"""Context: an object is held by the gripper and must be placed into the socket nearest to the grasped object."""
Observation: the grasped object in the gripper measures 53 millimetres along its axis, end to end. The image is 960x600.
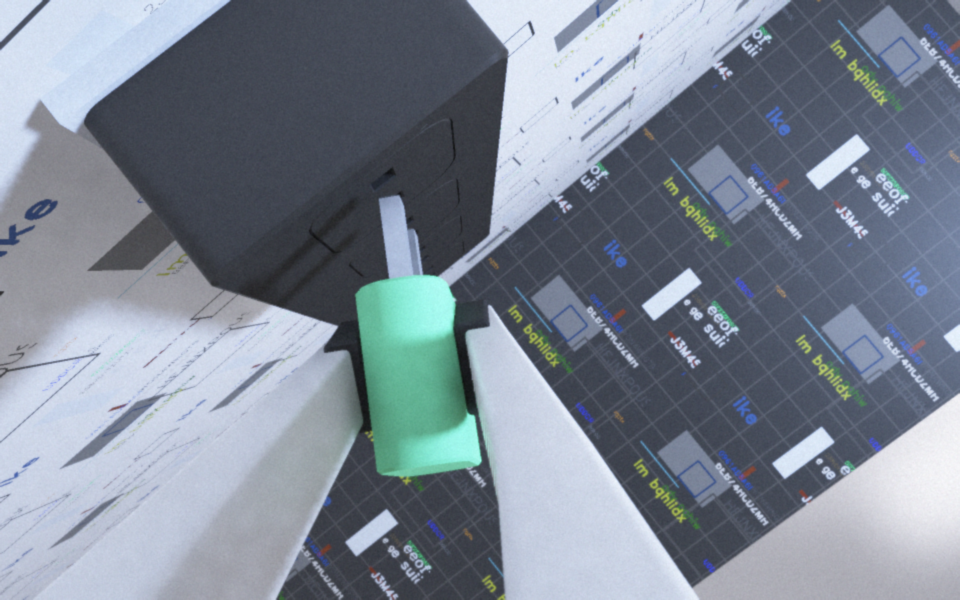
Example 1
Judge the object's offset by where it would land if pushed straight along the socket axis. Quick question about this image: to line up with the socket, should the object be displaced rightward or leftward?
It should be displaced rightward.
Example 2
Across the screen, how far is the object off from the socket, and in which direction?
1.7 mm to the left
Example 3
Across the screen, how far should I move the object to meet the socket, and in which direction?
1.7 mm to the right
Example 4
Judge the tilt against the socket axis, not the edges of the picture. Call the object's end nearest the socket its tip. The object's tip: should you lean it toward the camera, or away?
toward
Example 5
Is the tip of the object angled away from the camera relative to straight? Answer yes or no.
yes
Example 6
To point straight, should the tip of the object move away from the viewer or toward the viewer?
toward
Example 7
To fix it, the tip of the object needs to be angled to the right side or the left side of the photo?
It needs to be angled to the left side.
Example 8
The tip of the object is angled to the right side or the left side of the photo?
It is angled to the right side.
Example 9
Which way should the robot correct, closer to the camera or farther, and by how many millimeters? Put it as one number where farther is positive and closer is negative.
+4.5 mm
